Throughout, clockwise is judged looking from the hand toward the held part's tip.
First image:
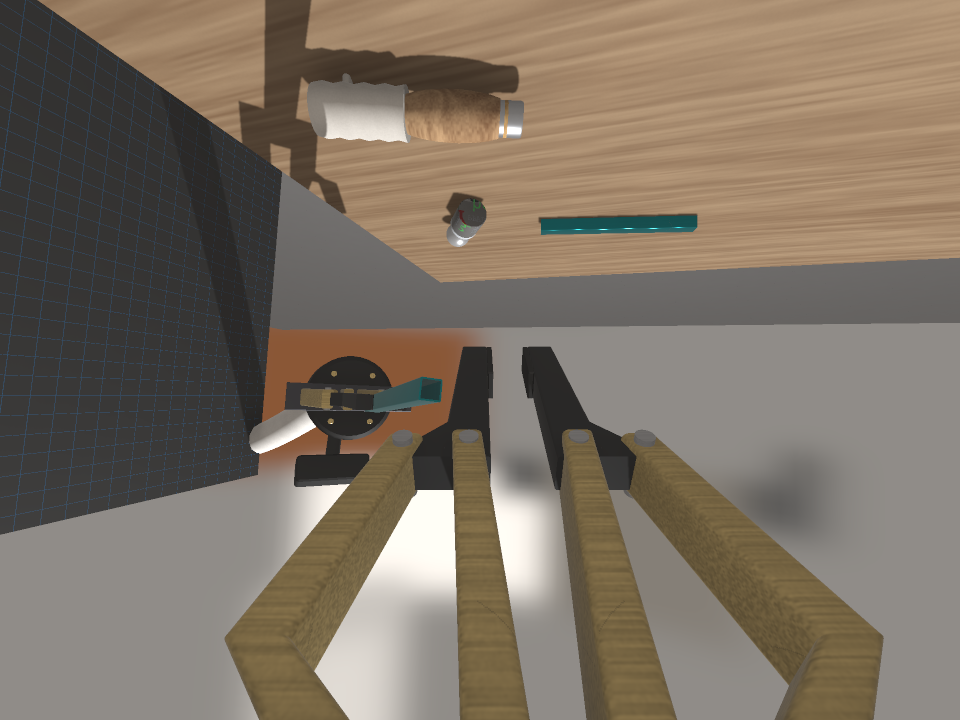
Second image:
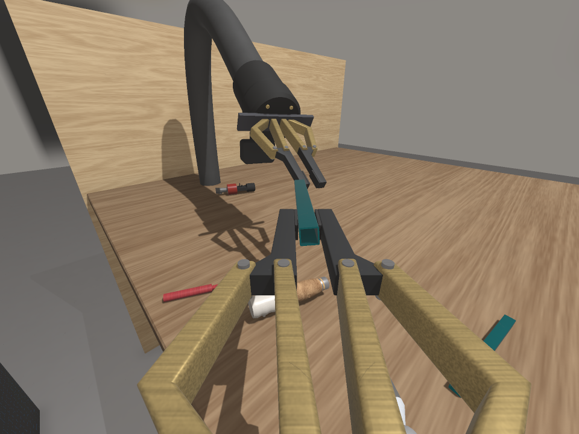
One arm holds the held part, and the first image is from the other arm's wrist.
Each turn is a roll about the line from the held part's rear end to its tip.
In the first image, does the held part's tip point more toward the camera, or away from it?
toward
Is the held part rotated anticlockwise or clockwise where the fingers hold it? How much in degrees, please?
5° anticlockwise
